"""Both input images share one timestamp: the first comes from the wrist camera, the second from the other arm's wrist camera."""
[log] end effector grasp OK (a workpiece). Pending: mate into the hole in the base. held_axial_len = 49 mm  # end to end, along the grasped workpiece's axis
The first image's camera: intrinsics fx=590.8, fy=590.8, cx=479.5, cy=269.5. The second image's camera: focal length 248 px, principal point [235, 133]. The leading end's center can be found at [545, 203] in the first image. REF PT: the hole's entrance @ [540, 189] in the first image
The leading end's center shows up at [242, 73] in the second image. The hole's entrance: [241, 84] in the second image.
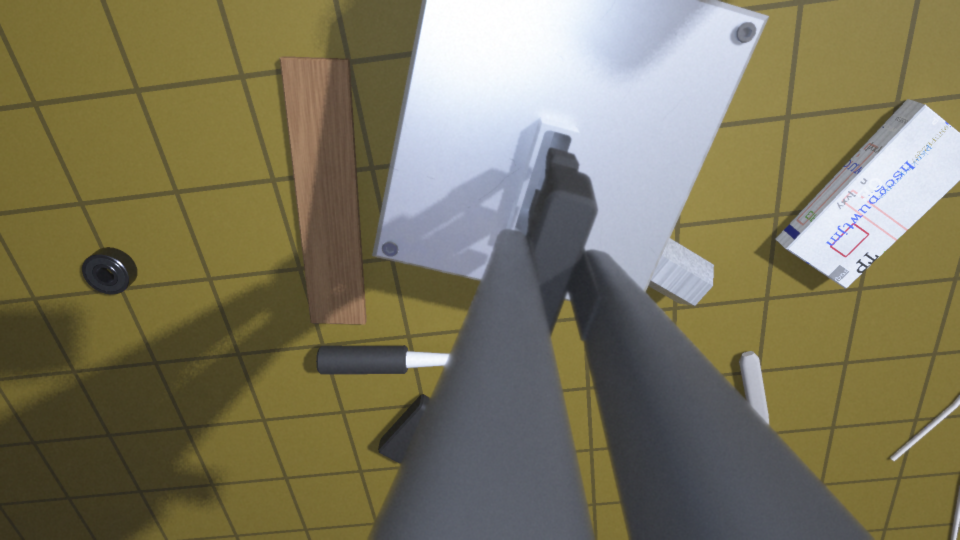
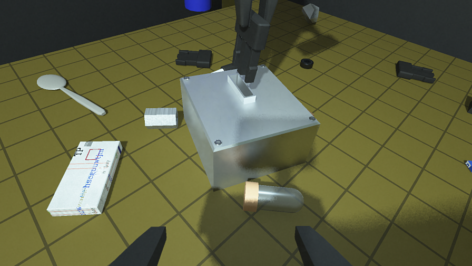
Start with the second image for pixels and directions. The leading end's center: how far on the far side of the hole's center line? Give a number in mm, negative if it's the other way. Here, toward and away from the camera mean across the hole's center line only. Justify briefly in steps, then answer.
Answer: The second image: leading end at [242, 73], hole at [241, 84]
The first image: leading end at [545, 203], hole at [540, 189]
Let g be the gap along the axis, d the offset away from the second image's camera, and s the offset to the right in the second image
s ≈ 0.1 mm
In the second image it looks 10.0 mm out along the axis: 0.84 g + 0.54 d = 10.0
In the first image it looks 0.2 mm across the axis (right is positive): -0.85 d - 0.53 s = 0.2
Solving: g = 12.1 mm, d = -0.3 mm
Answer: -0.3
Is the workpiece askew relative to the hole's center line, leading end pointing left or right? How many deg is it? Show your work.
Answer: Leading end at [242, 73]
30 mm back along its center line: [248, 39]
If it were straight, that would be at [245, 39]
The difference has a component of 3.4 px right
At about 1.25 px/mm, that's 3.4 / 1.25 = 2.7 mm
Its rear end leans asin(2.7 / 30) = 5° that way, so its leading end points left
Answer: 5° left
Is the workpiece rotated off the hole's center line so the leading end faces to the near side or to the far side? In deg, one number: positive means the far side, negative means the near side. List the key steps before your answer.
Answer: If it were straight, the workpiece would be seen about 60° from end-on
It's seen about 62° from end-on
Its rear end leans 62 - 60 = 2° to the far side, so its leading end points to the near side
Answer: -2
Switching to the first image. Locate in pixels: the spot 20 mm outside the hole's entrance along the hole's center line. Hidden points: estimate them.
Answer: [547, 214]
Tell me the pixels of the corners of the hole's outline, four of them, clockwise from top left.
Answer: [545, 129], [573, 136], [536, 244], [511, 238]
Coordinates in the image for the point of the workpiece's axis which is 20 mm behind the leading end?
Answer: [545, 229]
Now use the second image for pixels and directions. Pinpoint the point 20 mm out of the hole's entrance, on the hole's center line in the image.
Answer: [242, 65]
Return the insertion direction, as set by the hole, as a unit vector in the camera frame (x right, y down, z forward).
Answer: [-0.06, 0.71, 0.70]
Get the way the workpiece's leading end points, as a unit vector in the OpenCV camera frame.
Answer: [-0.15, 0.73, 0.66]
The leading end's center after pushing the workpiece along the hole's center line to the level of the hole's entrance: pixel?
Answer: [241, 85]
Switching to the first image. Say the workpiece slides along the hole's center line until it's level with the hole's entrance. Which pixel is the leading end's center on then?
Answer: [541, 188]
